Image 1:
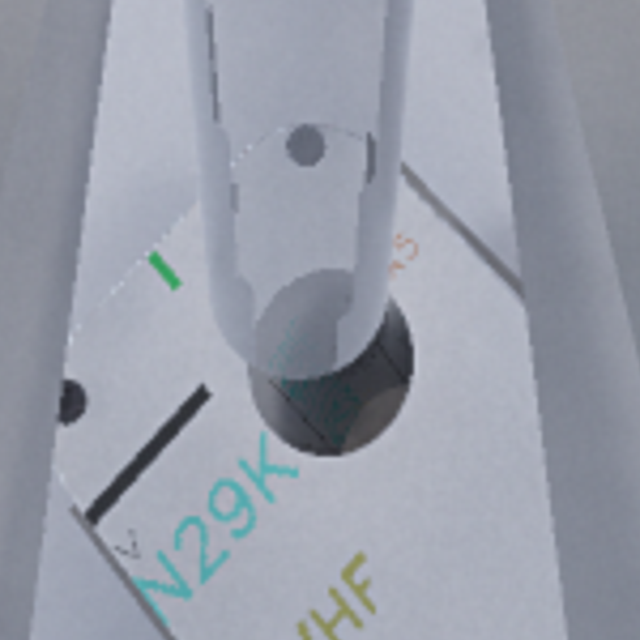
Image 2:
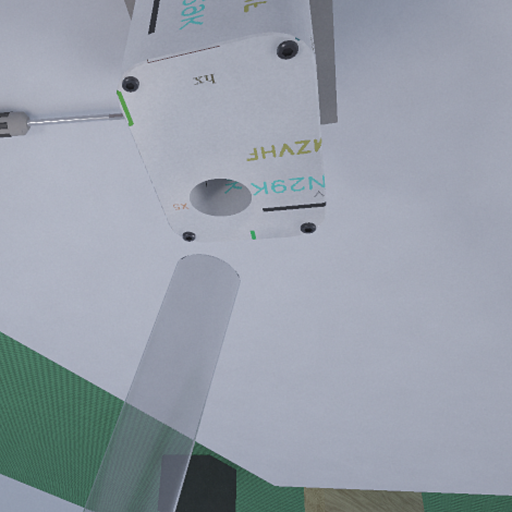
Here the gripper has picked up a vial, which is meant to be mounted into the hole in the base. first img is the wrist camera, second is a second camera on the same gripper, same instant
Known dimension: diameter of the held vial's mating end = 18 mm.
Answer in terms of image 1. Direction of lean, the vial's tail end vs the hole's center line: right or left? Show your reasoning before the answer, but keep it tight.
Tip at (298, 282)
50 mm back along its center line: (298, 72)
If it were straight, that would be at (168, 109)
The difference has a component of 126.1 px right
At about 11.95 px/mm, that's 126.1 / 11.95 = 10.6 mm
Its tail end leans asin(10.6 / 50) = 12° that way, so its tip points left
Answer: Right
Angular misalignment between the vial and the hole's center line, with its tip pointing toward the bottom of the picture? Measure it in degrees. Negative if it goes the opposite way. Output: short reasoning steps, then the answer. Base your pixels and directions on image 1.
Tip at (298, 282)
50 mm back along its center line: (298, 72)
If it were straight, that would be at (168, 109)
The difference has a component of 31.6 px toward the top of the picture
At about 12.52 px/mm, that's 31.6 / 12.52 = 2.5 mm
Its tail end leans asin(2.5 / 50) = 3° that way, so its tip points toward the bottom of the picture
Answer: +3
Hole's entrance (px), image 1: (330, 360)
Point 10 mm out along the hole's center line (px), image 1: (311, 336)
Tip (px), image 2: (208, 272)
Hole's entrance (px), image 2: (219, 198)
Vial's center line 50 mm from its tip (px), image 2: (153, 438)
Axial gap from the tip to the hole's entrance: 28.5 mm
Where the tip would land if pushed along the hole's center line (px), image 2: (212, 195)
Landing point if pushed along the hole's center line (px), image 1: (353, 356)
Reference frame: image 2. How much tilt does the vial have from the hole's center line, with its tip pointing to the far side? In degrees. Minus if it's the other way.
+4
